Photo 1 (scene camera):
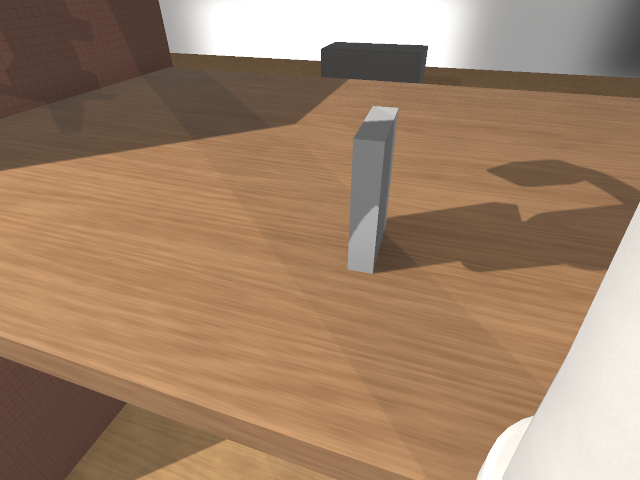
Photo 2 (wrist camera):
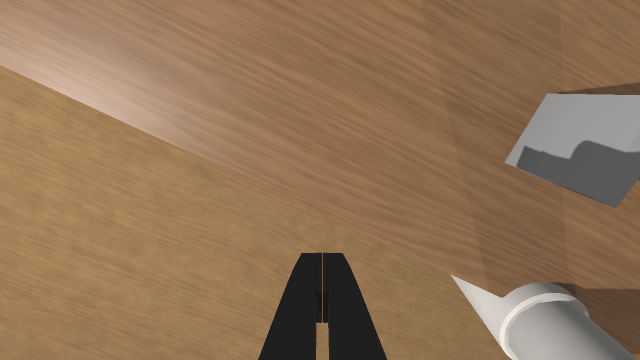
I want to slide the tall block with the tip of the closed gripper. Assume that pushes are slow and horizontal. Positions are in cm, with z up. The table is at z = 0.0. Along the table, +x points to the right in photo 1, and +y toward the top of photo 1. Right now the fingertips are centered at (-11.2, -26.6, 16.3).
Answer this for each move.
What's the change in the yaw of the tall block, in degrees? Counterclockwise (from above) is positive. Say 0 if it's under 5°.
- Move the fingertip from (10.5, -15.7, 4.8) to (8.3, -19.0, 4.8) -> 0
